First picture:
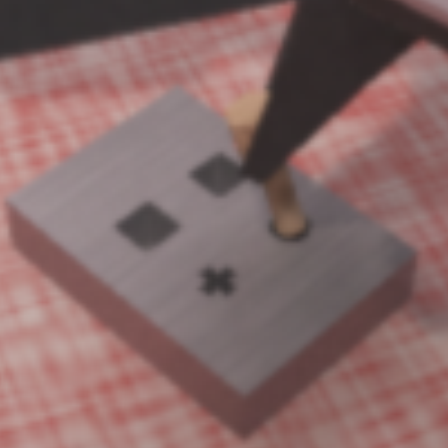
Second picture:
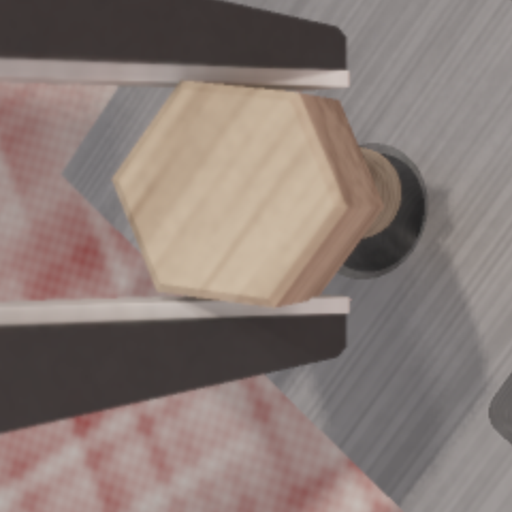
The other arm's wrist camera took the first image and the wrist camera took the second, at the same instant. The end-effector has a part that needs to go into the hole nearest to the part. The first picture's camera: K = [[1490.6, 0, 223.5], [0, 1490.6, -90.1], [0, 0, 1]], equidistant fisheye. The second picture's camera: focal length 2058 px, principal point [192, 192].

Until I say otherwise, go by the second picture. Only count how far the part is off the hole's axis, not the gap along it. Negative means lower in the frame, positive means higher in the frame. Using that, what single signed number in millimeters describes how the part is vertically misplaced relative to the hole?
+1.0 mm
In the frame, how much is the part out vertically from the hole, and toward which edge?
1.0 mm, toward the top edge
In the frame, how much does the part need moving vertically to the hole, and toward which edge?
1.0 mm, toward the bottom edge
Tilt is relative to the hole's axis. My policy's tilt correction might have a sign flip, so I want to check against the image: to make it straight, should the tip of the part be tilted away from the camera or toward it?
The tip should be tilted toward the camera.
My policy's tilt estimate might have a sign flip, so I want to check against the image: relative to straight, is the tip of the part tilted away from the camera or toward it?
The tip is tilted away from the camera.
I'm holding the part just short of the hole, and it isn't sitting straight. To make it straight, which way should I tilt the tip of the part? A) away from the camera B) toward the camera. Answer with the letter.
B
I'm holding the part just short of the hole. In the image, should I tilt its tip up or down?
Down
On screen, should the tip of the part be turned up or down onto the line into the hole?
down
